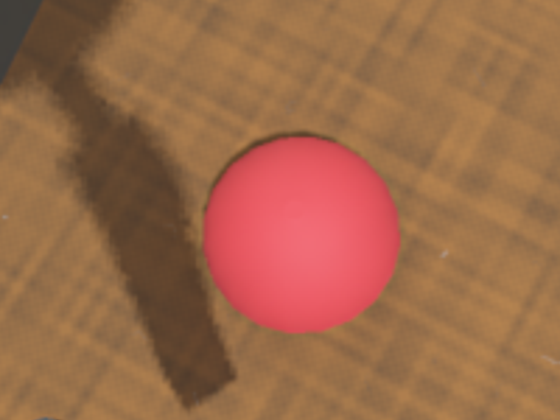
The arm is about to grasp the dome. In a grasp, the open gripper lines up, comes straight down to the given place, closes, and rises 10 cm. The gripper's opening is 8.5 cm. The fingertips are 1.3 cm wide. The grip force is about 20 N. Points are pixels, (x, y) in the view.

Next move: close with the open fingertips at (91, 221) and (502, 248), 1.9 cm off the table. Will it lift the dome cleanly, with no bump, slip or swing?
No.
